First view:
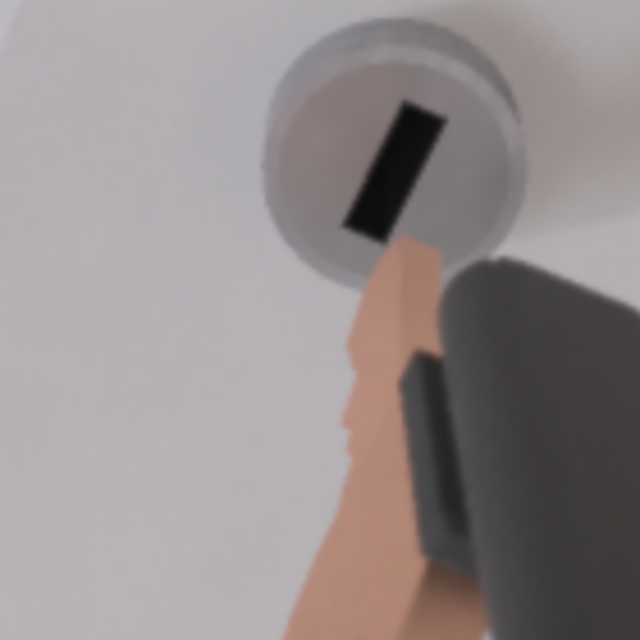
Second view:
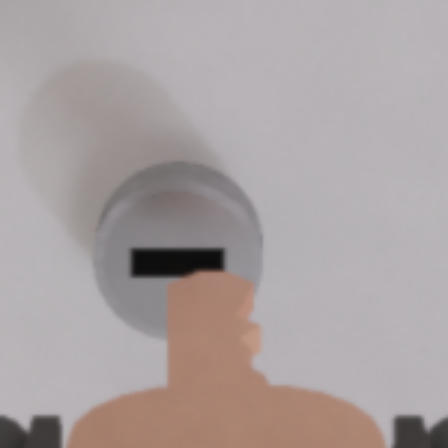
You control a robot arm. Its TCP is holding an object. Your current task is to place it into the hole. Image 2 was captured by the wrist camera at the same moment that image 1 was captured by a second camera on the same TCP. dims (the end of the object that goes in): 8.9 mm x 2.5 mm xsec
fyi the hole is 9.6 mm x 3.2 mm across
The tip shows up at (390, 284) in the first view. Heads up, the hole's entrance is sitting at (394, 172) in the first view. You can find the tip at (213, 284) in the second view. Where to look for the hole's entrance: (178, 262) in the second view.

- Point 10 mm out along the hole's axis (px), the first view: (396, 229)
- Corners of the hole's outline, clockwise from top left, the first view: (402, 98), (448, 118), (385, 246), (340, 226)
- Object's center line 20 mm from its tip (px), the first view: (386, 436)
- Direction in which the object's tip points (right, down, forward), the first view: [0.06, -0.33, 0.94]
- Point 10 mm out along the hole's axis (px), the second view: (174, 299)
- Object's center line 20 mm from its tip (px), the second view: (219, 372)
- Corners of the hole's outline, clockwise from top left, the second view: (129, 247), (226, 247), (226, 277), (130, 277)
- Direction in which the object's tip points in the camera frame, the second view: [-0.03, -0.46, 0.89]
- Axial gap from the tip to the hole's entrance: 9.3 mm
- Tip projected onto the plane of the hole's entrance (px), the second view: (214, 250)
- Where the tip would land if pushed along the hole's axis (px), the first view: (388, 229)
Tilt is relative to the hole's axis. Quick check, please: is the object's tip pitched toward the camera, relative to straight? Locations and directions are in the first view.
Yes
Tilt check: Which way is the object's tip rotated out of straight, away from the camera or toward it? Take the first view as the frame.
The tip is rotated 2° toward the camera.
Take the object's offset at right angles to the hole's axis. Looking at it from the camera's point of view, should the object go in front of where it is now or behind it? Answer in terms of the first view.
front
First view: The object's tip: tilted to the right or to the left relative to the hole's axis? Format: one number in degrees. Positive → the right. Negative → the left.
1
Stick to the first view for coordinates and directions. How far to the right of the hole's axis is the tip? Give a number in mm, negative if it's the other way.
-0.5
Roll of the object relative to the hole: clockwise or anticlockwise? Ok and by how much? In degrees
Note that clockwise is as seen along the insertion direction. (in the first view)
0°
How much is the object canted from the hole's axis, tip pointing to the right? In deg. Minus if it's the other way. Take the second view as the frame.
-2
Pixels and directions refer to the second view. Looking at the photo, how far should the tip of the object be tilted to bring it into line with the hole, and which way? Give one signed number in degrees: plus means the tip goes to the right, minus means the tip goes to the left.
2°
